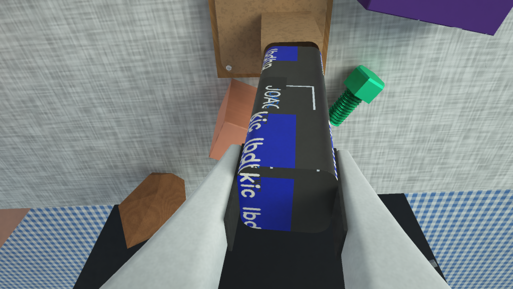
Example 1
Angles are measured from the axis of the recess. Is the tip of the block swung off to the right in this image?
Yes.
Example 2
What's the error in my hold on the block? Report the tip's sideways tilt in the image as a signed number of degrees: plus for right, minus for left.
5°
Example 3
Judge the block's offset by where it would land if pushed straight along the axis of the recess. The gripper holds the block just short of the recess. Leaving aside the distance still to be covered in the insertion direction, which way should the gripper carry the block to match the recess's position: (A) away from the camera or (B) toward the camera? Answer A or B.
A
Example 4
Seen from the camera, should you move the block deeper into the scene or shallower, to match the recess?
Deeper
